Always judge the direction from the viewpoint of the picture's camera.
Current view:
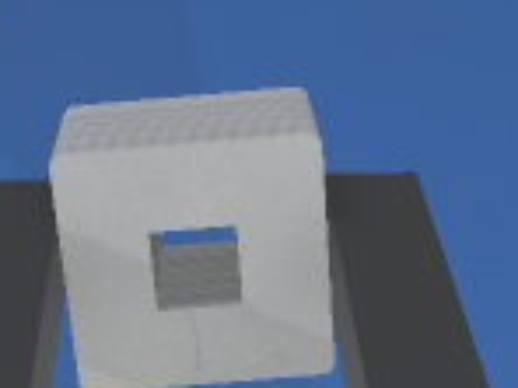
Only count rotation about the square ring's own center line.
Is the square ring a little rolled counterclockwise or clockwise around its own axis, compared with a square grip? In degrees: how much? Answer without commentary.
Counterclockwise, 4°
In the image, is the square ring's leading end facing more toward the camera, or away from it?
Away
